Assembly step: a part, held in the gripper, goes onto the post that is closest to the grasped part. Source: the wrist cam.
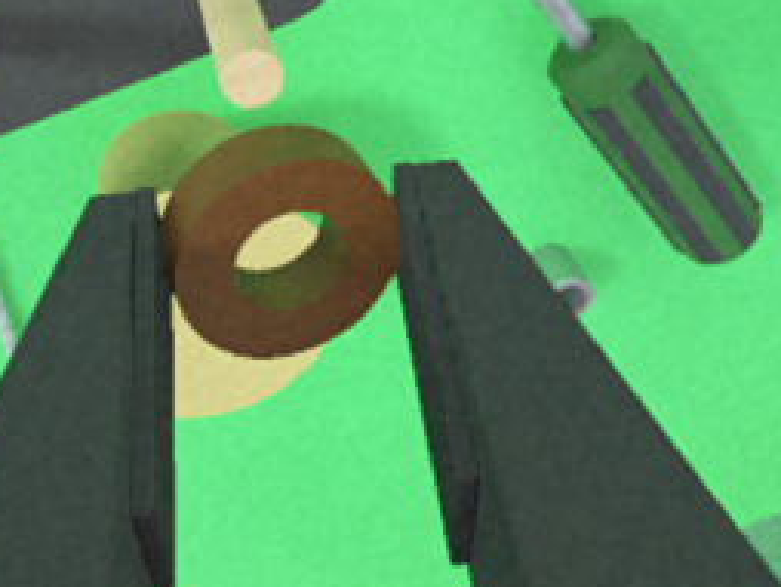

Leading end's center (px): (268, 222)
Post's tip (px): (251, 79)
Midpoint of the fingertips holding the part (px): (278, 223)
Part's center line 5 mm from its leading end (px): (287, 255)
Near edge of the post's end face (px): (244, 52)
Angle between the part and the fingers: 19°
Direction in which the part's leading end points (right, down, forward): [-0.33, -0.48, 0.82]
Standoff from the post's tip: 24.7 mm
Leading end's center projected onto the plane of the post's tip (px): (231, 87)
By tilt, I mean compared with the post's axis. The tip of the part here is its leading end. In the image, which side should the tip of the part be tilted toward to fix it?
Right
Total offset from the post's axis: 2.2 mm
